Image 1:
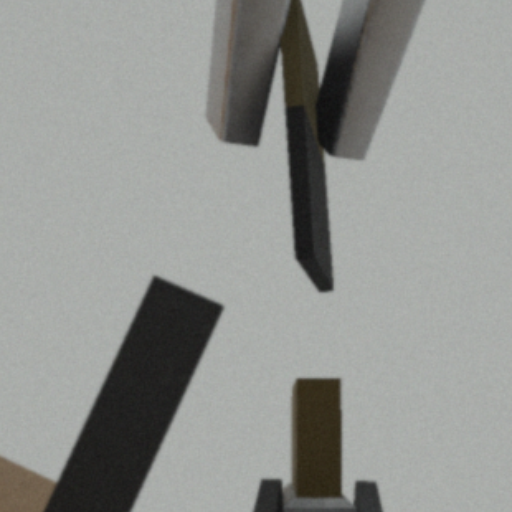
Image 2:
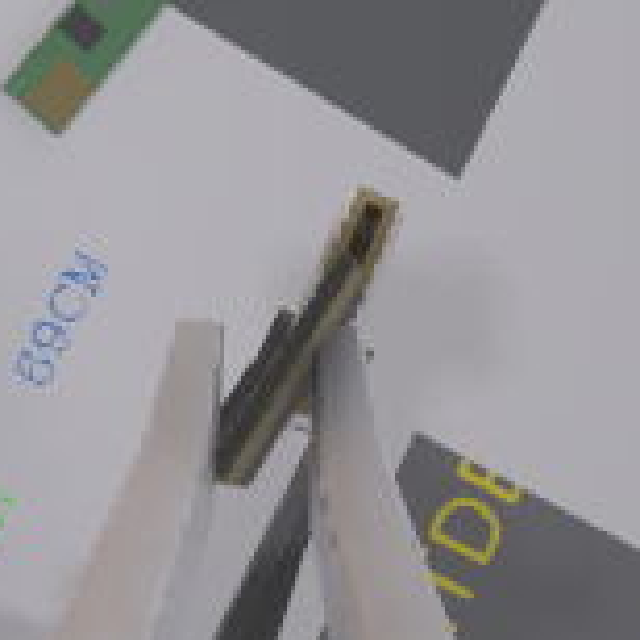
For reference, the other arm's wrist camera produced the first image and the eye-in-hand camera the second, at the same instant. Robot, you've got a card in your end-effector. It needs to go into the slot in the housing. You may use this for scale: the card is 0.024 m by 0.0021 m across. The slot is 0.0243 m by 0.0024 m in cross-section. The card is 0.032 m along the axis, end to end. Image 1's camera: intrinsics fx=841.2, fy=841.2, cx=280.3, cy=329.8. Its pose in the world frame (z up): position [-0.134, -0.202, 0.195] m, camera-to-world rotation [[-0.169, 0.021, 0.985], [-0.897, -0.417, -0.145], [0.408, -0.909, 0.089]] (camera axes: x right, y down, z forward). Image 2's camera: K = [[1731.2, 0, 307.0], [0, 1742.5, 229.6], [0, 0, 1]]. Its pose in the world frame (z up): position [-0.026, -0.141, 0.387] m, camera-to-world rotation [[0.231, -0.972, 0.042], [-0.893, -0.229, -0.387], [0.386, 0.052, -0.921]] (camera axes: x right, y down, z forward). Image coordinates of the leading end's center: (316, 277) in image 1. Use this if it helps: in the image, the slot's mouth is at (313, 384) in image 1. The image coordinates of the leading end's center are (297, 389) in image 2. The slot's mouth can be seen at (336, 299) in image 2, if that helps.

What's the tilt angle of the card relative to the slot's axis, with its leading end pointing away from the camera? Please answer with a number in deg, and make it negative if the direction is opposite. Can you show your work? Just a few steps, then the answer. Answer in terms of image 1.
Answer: Leading end at (316, 277)
30 mm back along its center line: (300, 40)
If it were straight, that would be at (316, 39)
The difference has a component of 0.5 px toward the camera
At about 3.7 px/mm, that's 0.5 / 3.7 = 0.1 mm
Its back end leans asin(0.1 / 30) = 0° that way
Answer: 0

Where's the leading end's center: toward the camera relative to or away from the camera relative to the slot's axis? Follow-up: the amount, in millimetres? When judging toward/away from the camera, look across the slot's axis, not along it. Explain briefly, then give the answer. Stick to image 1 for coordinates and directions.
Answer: Leading end at (316, 277), slot at (313, 384)
Gap along the axis ≈ 12.2 mm
Pushed straight in, it lands at (317, 378)
Its miss has a component of 5.5 px toward the camera
Scale that way ≈ 0.45 px/mm
Offset = 5.5 / 0.45 = 12.2 mm
Answer: toward, 12.2 mm

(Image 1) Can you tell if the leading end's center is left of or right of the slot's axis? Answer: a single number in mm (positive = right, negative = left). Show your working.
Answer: Leading end at (316, 277), slot at (313, 384)
Gap along the axis ≈ 12.2 mm
Pushed straight in, it lands at (317, 378)
Its miss has a component of 3.5 px right
Scale that way ≈ 7.96 px/mm
Offset = 3.5 / 7.96 = 0.4 mm
Answer: 0.4

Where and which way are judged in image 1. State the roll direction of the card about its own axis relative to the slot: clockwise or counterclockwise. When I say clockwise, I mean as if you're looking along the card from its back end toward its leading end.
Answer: clockwise

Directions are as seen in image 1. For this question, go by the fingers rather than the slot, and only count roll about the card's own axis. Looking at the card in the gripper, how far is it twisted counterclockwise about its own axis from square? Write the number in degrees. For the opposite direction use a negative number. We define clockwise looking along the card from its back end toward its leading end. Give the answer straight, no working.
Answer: -29

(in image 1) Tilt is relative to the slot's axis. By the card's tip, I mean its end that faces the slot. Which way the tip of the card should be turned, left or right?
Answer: It should be turned to the left.
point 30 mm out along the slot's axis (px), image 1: (313, 165)
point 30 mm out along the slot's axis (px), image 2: (348, 270)
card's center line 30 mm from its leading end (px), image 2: (283, 367)
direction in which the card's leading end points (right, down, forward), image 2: [0.04, 0.16, 0.99]
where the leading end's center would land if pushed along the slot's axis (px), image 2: (296, 394)
